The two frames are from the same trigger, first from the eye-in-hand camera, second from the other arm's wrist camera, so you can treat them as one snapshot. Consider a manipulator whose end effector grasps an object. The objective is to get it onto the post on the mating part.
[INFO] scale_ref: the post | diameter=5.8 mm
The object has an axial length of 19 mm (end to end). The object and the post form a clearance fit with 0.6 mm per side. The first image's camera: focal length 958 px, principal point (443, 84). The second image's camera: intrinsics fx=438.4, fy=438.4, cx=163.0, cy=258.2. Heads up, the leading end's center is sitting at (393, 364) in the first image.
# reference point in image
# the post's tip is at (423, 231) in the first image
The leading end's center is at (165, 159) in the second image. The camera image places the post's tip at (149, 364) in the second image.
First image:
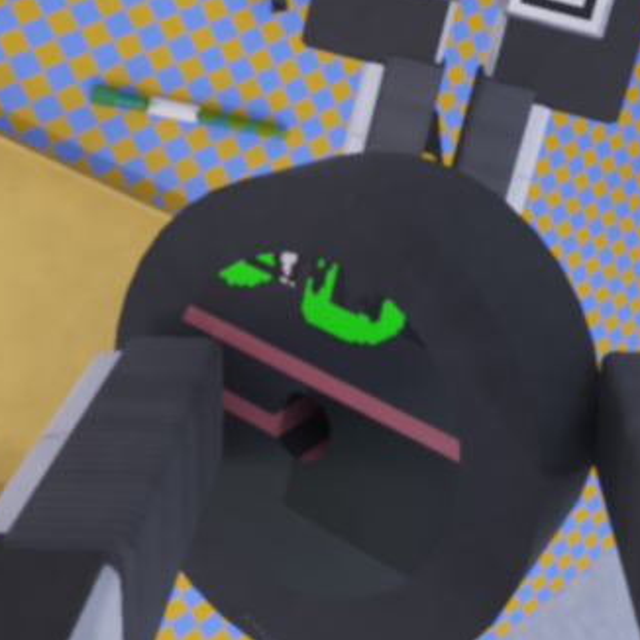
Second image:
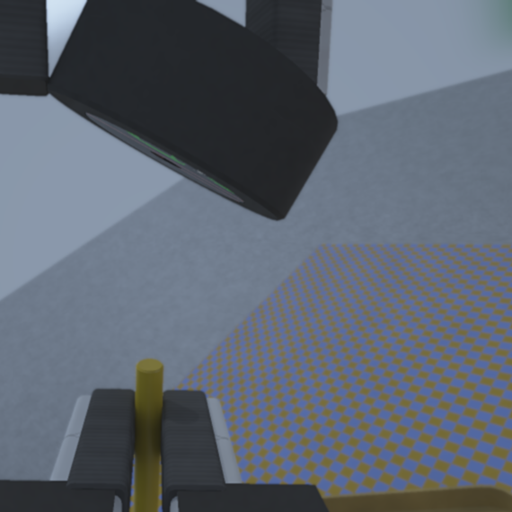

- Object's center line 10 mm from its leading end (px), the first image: (347, 395)
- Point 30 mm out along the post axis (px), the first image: (423, 290)
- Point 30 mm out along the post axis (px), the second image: (153, 221)
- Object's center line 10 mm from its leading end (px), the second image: (190, 113)
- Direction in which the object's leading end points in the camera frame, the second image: [-0.48, 0.87, 0.13]
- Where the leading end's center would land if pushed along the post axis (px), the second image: (159, 350)
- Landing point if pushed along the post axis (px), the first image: (402, 263)
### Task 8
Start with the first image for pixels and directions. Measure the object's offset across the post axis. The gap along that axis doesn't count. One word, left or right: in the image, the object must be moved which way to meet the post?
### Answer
right
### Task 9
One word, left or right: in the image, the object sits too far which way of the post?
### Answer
left
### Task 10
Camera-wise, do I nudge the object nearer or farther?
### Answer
nearer
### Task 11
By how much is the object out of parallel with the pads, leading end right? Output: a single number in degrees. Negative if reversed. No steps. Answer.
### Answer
28
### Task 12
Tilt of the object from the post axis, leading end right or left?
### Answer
Right
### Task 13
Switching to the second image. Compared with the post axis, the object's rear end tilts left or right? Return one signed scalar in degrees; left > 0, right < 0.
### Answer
-27
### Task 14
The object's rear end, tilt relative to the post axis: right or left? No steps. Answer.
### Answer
Right
